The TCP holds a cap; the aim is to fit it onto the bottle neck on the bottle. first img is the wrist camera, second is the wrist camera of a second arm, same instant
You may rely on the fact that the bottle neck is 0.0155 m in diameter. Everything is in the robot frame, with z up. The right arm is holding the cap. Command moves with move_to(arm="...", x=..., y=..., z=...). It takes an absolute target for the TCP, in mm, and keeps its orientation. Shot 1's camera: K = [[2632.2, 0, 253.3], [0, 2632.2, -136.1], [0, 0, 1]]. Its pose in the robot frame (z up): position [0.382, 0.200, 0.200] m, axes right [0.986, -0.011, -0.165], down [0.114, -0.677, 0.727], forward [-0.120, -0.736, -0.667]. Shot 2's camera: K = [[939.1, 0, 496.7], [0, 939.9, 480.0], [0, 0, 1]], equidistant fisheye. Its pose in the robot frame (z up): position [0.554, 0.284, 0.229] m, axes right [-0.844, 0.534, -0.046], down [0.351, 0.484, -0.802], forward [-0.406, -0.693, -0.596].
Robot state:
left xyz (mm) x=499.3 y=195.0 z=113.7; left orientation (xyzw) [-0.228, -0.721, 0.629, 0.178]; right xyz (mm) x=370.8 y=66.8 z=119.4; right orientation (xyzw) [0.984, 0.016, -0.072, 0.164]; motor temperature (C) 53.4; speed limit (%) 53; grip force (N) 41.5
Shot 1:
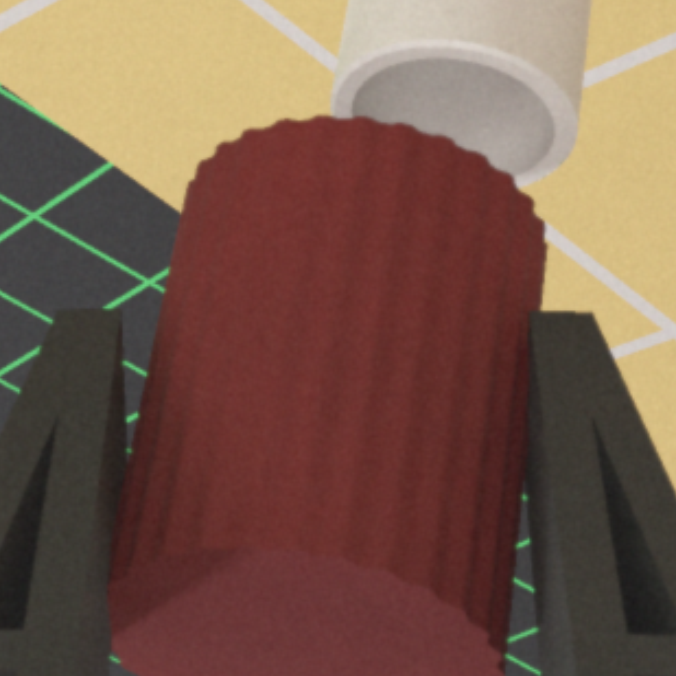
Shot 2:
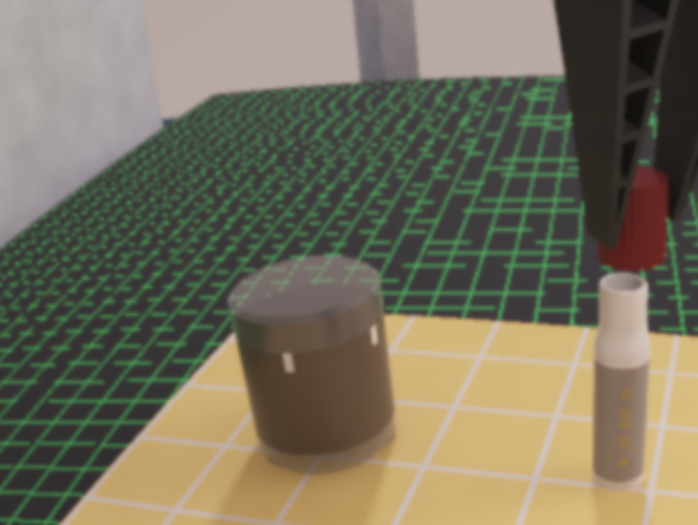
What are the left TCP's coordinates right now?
x=499.3 y=195.0 z=113.7
